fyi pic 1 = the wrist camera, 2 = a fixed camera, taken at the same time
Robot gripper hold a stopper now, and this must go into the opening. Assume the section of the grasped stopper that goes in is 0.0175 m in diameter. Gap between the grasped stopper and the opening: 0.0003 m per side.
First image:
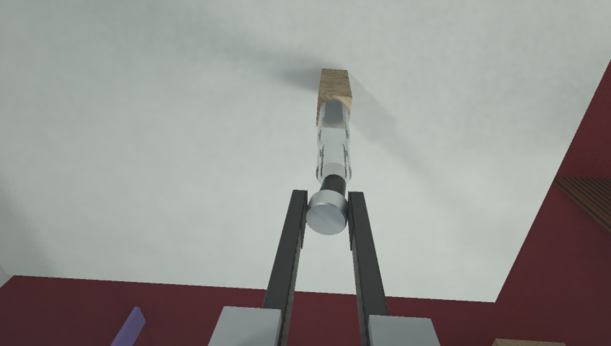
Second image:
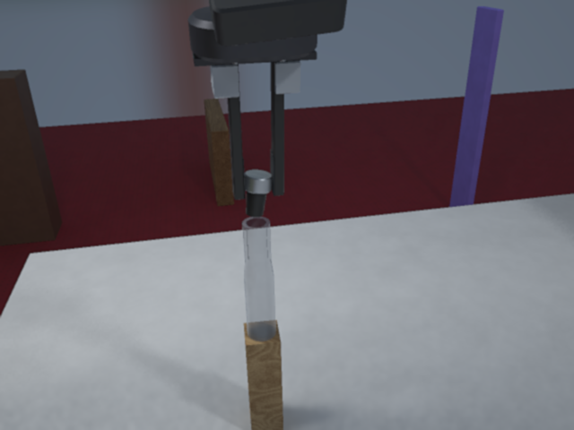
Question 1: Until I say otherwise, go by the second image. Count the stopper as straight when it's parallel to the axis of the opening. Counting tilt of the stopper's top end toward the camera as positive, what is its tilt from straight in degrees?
-3°
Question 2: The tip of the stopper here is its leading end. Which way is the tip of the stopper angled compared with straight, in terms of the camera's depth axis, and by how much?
Toward the camera, 3°
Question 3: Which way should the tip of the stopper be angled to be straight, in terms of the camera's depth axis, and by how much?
Away from the camera, 3°
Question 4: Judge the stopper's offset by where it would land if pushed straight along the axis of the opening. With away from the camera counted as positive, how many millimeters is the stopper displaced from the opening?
3.1 mm
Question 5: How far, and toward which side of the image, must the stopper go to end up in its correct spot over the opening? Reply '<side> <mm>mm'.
right 1.1mm
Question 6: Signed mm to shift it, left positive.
-1.1 mm
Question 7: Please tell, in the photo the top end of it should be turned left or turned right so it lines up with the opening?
left
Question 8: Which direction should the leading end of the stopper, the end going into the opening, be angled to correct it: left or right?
right
